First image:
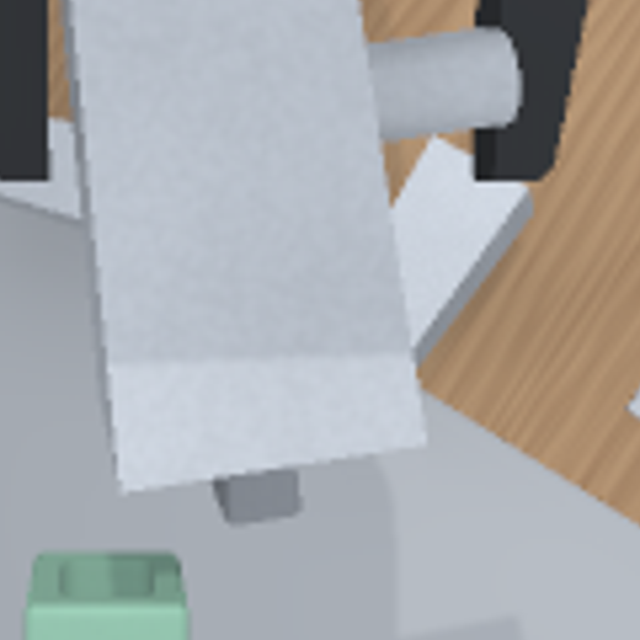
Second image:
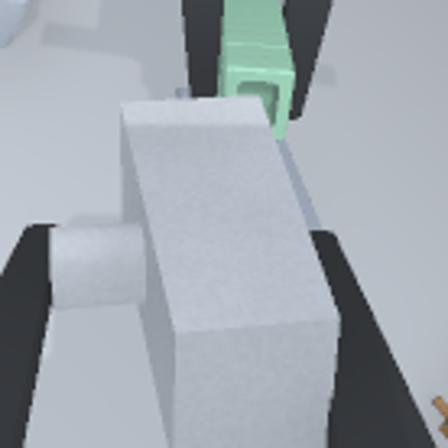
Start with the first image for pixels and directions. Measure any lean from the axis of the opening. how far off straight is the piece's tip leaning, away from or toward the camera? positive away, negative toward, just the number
+8°
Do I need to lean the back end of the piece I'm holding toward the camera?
No.
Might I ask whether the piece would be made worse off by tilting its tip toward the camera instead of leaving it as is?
No
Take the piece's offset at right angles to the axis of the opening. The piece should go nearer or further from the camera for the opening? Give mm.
Nearer, 5.3 mm.
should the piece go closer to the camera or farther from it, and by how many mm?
closer to the camera, 5.3 mm
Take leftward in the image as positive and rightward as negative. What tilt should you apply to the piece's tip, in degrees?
8°
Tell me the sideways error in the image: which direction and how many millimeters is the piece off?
Right, 9.6 mm
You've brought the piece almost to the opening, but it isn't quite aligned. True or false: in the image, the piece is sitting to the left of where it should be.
False
